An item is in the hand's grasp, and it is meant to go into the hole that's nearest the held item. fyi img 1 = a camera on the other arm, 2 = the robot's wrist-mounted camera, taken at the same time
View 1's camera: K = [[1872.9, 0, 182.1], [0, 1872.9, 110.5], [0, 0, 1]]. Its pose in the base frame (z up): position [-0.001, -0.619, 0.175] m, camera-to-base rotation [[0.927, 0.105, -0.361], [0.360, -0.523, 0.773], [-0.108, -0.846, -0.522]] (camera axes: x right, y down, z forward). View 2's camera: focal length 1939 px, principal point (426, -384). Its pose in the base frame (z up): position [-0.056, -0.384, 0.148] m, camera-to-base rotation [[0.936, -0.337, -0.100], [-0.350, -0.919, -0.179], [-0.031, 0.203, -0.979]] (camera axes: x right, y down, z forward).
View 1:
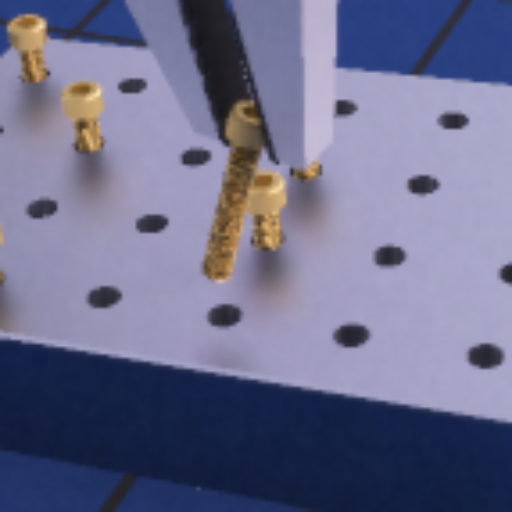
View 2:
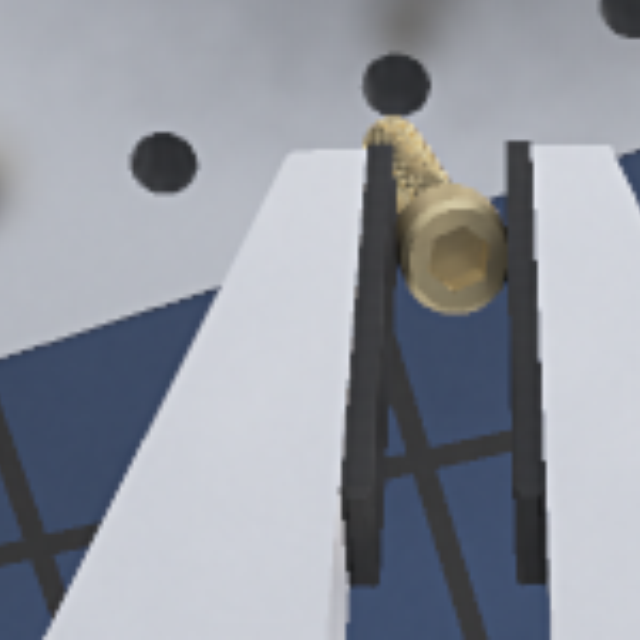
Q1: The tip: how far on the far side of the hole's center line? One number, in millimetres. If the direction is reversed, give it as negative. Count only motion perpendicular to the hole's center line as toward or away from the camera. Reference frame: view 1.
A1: -0.5

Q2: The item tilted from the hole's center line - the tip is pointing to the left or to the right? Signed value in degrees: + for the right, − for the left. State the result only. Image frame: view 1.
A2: -17

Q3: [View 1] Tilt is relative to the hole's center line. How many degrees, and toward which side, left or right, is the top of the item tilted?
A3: 17 degrees, right

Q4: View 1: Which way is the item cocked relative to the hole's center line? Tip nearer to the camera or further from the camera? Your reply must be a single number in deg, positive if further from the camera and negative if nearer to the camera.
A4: -1
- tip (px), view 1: (215, 273)
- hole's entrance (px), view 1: (224, 315)
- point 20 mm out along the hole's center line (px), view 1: (209, 192)
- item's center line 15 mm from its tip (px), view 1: (239, 177)
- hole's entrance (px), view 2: (396, 85)
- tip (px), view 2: (391, 145)
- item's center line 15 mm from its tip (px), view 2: (429, 208)
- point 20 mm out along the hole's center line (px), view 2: (380, 232)
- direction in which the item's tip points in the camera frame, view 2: [-0.17, 0.02, 0.99]
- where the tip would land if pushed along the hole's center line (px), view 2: (396, 95)
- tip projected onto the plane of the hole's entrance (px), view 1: (221, 318)
